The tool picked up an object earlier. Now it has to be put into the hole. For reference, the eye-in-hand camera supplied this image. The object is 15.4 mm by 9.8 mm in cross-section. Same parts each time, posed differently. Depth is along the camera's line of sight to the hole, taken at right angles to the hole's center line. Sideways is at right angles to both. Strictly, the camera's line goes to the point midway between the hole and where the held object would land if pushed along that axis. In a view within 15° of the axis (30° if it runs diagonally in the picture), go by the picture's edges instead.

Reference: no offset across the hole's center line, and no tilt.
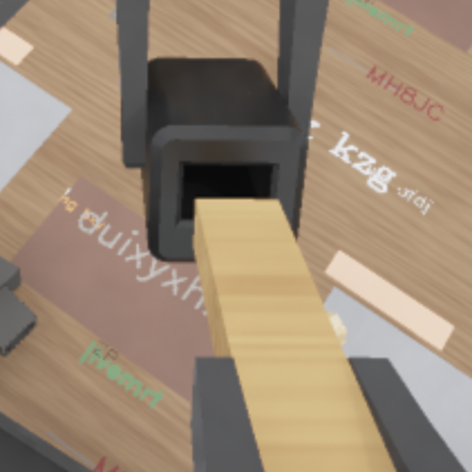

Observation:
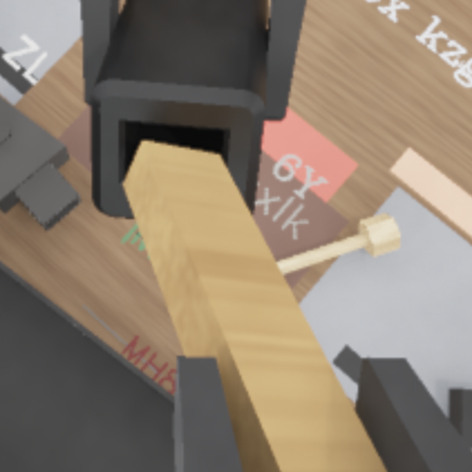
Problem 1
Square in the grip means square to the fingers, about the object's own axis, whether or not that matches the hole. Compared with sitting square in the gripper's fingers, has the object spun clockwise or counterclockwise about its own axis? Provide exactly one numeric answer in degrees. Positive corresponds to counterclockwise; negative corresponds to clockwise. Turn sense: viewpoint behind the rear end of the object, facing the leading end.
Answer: -19.0
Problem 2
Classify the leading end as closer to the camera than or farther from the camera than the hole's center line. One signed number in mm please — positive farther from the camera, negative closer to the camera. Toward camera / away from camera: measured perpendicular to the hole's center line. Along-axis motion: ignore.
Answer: 0.1
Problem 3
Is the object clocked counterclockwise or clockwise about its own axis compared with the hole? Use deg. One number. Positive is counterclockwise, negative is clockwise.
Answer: -19.9
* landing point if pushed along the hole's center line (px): x=172, y=158

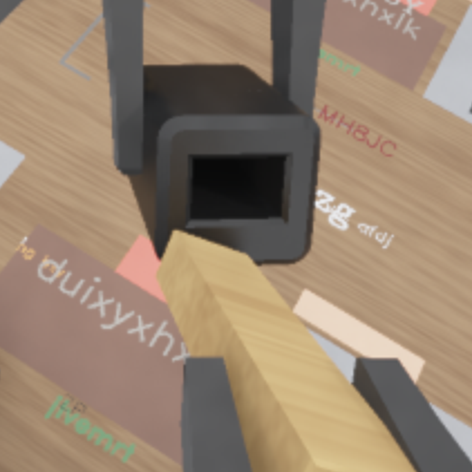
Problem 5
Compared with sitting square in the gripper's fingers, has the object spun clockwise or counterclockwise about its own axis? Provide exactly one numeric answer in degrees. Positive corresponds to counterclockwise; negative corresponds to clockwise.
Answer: -20.5
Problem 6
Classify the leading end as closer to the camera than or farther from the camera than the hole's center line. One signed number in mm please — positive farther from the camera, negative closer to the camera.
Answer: 8.7
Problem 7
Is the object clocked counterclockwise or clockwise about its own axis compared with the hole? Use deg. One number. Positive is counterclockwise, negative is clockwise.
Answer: -21.2
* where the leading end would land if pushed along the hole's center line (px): x=198, y=260

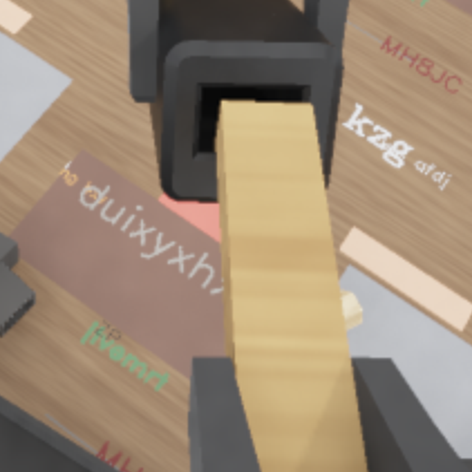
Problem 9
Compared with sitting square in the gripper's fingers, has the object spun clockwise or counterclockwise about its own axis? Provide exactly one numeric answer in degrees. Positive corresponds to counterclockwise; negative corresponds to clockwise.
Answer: 0.6
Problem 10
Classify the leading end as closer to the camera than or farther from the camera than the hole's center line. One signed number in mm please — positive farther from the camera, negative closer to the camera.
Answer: -0.4
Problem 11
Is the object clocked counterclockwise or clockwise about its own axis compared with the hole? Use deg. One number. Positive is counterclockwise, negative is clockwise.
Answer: 0.0
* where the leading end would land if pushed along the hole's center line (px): x=260, y=116
